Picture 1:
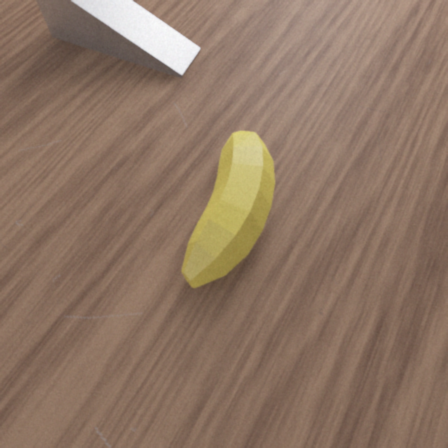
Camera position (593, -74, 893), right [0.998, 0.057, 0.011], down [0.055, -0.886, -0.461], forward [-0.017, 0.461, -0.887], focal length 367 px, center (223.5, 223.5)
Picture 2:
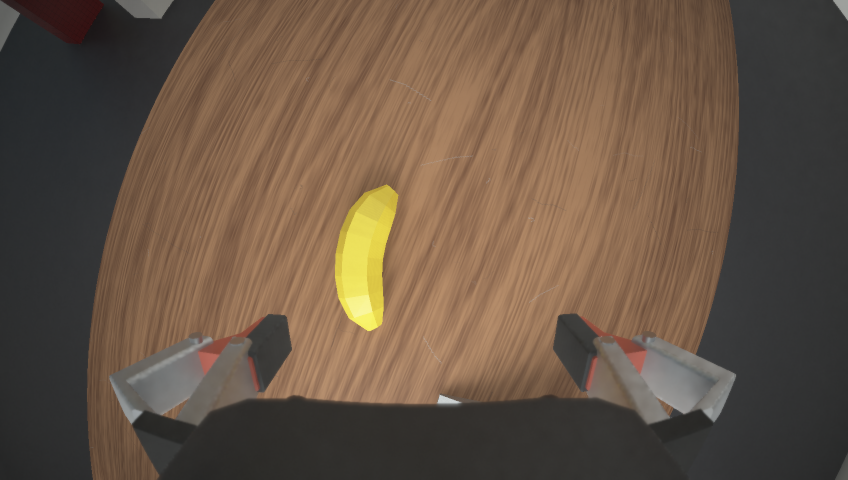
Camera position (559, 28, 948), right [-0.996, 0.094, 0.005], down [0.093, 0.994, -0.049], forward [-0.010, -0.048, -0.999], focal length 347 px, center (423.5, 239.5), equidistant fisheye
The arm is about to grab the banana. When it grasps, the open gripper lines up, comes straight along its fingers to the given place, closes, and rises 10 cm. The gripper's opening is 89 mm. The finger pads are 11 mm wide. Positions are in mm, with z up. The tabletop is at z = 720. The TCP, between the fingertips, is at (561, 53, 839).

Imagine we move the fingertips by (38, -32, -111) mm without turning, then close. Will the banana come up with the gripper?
Yes.

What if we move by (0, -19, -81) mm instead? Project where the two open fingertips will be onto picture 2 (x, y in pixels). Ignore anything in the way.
(339, 268) and (498, 268)

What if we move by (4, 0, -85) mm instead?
(338, 302) and (493, 302)

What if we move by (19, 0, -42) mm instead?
(285, 315) and (480, 318)

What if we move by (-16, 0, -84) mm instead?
(372, 300) and (527, 298)
